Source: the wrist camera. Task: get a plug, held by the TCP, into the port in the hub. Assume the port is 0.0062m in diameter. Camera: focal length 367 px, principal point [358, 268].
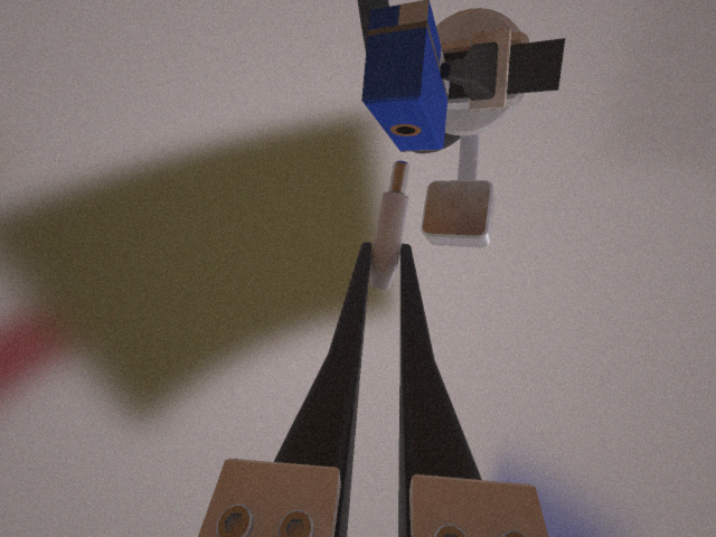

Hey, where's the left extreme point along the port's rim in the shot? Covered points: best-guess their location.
[395, 129]
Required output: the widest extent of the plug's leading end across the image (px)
12 px
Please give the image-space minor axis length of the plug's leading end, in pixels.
4 px
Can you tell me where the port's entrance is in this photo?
[405, 130]
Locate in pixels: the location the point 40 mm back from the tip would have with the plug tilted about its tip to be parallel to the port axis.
[390, 284]
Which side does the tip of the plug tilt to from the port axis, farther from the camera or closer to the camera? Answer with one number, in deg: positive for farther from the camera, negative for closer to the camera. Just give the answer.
0
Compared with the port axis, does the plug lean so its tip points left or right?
Right
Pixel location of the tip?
[401, 162]
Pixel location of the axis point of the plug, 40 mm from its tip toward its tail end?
[380, 282]
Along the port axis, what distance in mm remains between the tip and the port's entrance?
8.2 mm
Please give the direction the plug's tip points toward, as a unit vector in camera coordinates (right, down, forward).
[0.17, -0.98, 0.00]
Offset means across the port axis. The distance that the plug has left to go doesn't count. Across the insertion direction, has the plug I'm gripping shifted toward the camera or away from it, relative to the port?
It has shifted away from the camera.
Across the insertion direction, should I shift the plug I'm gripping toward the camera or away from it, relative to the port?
I should shift it toward the camera.
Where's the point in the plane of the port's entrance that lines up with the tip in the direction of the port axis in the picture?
[404, 137]
